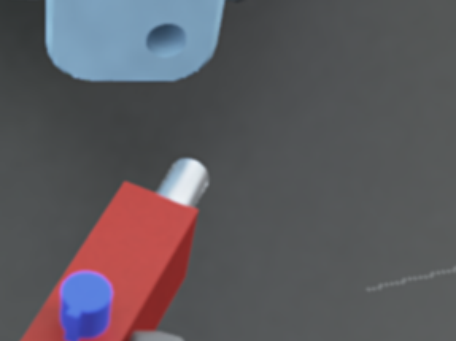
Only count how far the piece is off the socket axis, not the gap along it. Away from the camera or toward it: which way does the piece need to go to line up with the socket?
toward
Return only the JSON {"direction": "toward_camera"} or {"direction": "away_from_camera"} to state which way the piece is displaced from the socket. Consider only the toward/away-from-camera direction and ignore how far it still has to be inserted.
{"direction": "away_from_camera"}
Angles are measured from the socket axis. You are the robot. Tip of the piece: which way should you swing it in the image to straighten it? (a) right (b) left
b
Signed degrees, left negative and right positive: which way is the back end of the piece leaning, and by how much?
-27°
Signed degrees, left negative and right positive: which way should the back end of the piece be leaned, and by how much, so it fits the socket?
+27°
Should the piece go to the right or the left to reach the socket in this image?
The left
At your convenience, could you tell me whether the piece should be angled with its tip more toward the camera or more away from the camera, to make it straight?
Toward
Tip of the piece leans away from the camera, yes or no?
Yes
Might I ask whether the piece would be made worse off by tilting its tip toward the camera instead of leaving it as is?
No
